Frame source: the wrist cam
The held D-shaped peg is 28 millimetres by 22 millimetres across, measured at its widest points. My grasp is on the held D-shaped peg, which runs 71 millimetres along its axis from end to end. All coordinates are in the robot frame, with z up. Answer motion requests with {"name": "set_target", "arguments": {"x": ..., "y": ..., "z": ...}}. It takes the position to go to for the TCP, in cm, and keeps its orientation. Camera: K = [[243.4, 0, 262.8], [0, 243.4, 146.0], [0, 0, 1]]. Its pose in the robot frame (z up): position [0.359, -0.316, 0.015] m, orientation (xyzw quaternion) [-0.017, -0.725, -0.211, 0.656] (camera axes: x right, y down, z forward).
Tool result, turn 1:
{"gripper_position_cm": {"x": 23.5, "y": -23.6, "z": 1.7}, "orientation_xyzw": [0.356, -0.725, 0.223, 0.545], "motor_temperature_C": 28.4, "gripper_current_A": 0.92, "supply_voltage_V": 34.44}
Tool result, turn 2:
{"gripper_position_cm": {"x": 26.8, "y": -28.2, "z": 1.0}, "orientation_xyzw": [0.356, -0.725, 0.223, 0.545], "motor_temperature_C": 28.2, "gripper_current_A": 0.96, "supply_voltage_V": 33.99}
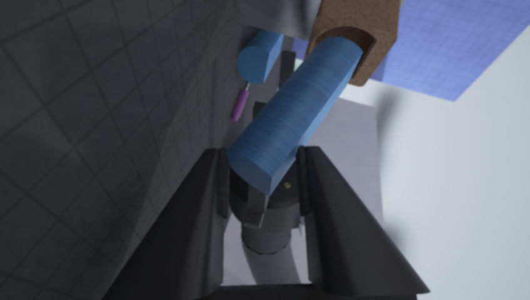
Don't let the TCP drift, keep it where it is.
{"name": "set_target", "arguments": {"x": 26.8, "y": -28.2, "z": 1.0}}
